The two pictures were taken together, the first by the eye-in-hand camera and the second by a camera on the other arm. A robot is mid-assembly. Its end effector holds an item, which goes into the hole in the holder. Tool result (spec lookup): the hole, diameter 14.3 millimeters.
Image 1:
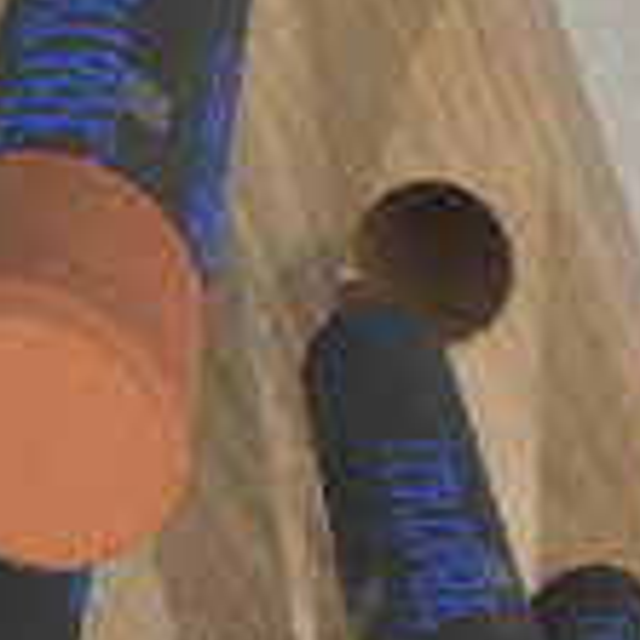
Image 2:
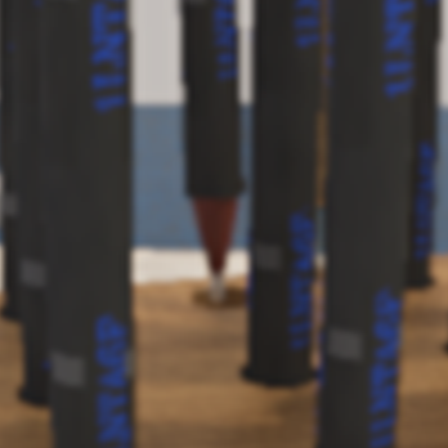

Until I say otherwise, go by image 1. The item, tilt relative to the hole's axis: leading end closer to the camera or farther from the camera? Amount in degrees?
farther, 4 degrees
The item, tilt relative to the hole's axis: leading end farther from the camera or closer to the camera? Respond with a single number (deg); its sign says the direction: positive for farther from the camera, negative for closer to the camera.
4
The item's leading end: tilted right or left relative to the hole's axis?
left
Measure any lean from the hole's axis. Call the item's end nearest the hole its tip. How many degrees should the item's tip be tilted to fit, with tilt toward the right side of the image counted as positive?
7°
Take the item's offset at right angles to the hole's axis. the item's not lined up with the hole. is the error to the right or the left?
to the left
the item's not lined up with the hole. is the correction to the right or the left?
to the right
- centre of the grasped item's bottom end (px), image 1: (348, 273)
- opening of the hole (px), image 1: (432, 267)
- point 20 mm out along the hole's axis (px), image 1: (433, 379)
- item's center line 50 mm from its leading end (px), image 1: (423, 555)
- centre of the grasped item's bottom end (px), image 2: (218, 300)
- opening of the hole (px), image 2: (224, 296)
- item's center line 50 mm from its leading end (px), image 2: (210, 52)
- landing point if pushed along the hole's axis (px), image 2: (217, 309)
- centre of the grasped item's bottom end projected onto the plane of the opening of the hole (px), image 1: (349, 264)
